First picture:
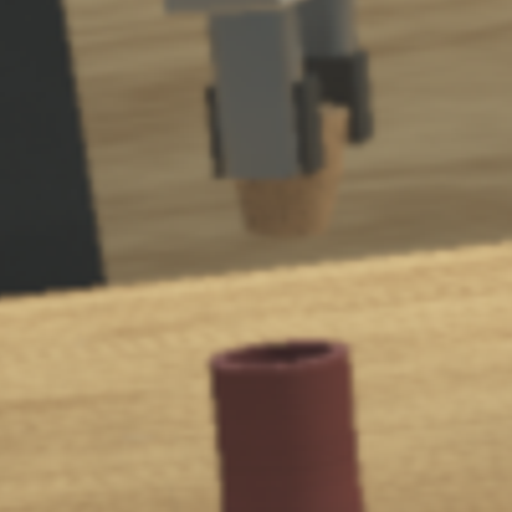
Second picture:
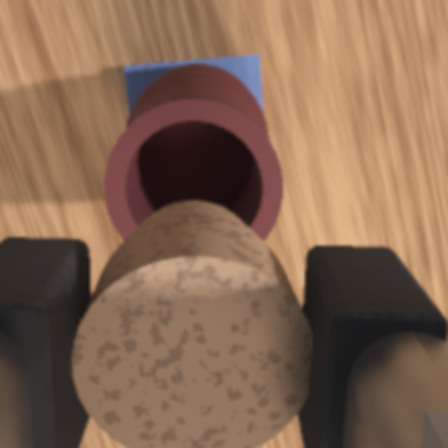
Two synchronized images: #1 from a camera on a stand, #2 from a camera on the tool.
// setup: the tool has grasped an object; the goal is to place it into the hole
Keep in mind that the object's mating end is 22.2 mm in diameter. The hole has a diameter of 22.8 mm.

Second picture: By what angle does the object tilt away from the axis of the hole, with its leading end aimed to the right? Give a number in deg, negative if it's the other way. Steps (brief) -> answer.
Leading end at (192, 261)
20 mm back along its center line: (194, 343)
If it were straight, that would be at (189, 326)
The difference has a component of 4.7 px to the right
At about 9.82 px/mm, that's 4.7 / 9.82 = 0.5 mm
Its back end leans asin(0.5 / 20) = 1° that way, so its leading end points to the left
Answer: -1
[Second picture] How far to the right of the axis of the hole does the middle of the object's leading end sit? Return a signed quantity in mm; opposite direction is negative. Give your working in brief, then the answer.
Leading end at (192, 261), hole at (194, 189)
Gap along the axis ≈ 25.4 mm
Pushed straight in, it lands at (195, 212)
Its miss has a component of 0.9 px to the right
Scale that way ≈ 6.04 px/mm
Offset = 0.9 / 6.04 = 0.1 mm
Answer: +0.1
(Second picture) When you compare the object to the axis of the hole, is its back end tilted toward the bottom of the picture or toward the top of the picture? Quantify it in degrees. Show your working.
Leading end at (192, 261)
20 mm back along its center line: (194, 343)
If it were straight, that would be at (189, 326)
The difference has a component of 18.3 px toward the bottom of the picture
At about 9.0 px/mm, that's 18.3 / 9.0 = 2.0 mm
Its back end leans asin(2.0 / 20) = 6° that way, so its leading end points toward the top of the picture
Answer: Down, 6°
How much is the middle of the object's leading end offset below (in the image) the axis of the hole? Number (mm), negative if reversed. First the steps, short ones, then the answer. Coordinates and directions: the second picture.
Leading end at (192, 261), hole at (194, 189)
Gap along the axis ≈ 25.4 mm
Pushed straight in, it lands at (195, 212)
Its miss has a component of 22.2 px toward the bottom of the picture
Scale that way ≈ 5.87 px/mm
Offset = 22.2 / 5.87 = 3.8 mm
Answer: +3.8
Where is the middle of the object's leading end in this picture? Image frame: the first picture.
(286, 230)
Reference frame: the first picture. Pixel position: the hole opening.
(278, 353)
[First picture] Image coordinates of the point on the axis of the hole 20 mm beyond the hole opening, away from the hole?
(270, 257)
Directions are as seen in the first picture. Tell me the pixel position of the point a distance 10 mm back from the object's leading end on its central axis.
(287, 181)
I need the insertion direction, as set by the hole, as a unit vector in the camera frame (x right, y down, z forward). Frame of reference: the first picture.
[0.10, 0.95, 0.28]
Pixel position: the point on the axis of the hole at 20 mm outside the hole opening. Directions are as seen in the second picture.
(192, 222)
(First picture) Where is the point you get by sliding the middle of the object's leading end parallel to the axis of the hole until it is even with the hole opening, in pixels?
(296, 352)
